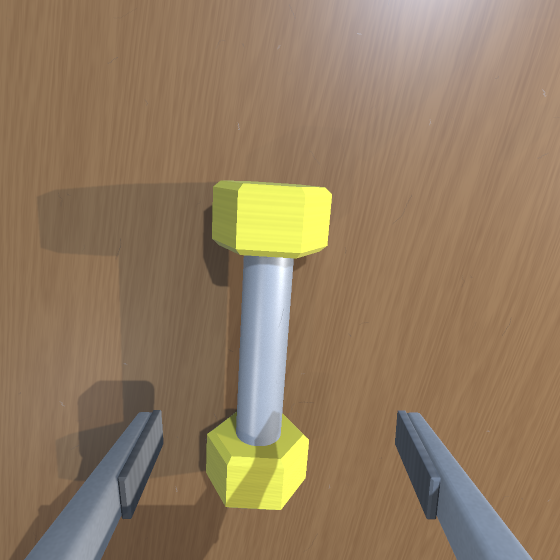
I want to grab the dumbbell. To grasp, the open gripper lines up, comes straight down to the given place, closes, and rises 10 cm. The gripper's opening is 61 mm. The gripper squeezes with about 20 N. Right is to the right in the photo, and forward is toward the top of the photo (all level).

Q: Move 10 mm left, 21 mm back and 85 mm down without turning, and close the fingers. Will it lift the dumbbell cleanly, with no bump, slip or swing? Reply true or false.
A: false

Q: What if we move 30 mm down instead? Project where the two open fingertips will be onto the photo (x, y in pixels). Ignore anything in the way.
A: [186, 374] and [371, 374]

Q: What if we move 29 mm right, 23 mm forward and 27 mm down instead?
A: [274, 310] and [471, 310]
